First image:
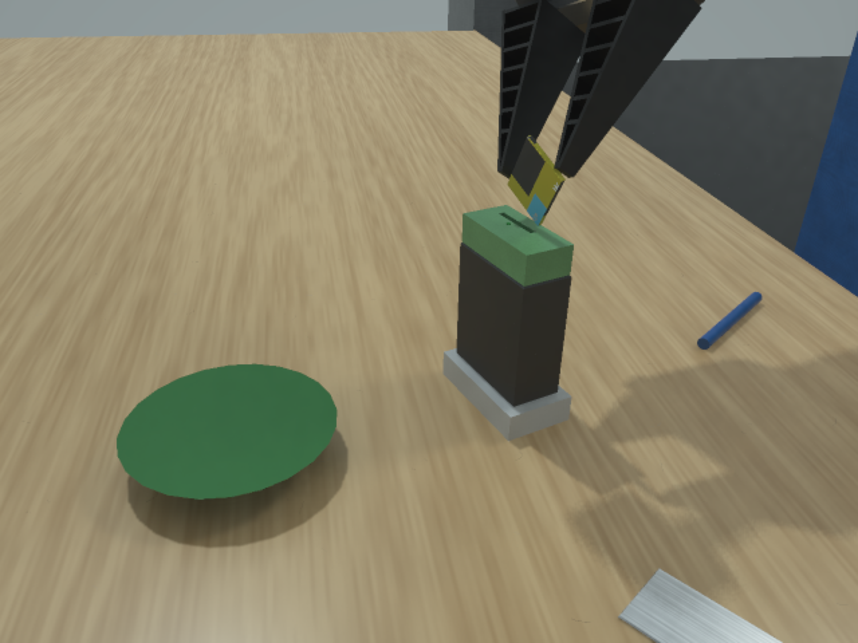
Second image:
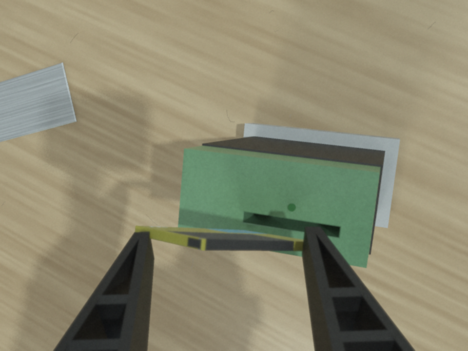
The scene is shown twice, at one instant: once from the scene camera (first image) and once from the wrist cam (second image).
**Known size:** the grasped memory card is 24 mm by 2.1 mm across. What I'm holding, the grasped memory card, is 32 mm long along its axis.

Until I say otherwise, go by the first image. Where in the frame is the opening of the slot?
(517, 222)
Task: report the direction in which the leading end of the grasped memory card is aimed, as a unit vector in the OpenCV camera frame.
[-0.16, 0.44, 0.88]
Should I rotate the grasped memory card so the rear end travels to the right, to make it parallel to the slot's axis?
No
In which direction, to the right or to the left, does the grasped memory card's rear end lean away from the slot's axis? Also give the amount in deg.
13 deg right
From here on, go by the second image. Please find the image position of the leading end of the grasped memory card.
(277, 239)
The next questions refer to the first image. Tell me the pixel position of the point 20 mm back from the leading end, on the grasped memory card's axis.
(537, 176)
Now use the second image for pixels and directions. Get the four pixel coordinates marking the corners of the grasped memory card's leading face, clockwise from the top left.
(244, 230), (317, 241), (316, 251), (243, 238)
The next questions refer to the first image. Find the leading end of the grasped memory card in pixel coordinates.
(524, 204)
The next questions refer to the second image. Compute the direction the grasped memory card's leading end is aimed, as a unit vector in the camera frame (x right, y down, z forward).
[0.75, 0.10, 0.65]
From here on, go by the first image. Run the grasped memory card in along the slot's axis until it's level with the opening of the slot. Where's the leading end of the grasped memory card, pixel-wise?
(522, 222)
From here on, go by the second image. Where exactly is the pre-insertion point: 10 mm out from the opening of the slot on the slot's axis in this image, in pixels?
(282, 233)
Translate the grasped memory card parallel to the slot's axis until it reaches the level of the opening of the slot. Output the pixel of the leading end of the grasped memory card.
(284, 232)
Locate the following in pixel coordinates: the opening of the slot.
(290, 224)
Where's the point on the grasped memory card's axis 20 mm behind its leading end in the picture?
(212, 238)
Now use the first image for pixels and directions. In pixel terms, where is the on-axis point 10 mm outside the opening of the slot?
(518, 200)
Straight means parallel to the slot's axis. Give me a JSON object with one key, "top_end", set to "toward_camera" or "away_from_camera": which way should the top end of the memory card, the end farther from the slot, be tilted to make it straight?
{"top_end": "away_from_camera"}
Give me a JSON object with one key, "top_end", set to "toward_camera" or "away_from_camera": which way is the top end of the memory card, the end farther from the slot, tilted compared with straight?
{"top_end": "toward_camera"}
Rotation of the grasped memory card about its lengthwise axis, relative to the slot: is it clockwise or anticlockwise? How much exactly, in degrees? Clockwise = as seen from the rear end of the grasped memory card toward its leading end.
6 deg anticlockwise
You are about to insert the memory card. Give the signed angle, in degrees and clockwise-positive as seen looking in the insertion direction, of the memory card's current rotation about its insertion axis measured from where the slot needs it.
-6°
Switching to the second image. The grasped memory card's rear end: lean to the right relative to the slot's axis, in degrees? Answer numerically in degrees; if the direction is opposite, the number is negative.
-32
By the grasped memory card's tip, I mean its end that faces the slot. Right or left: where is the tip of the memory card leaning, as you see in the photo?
right
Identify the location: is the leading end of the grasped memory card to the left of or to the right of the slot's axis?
Left
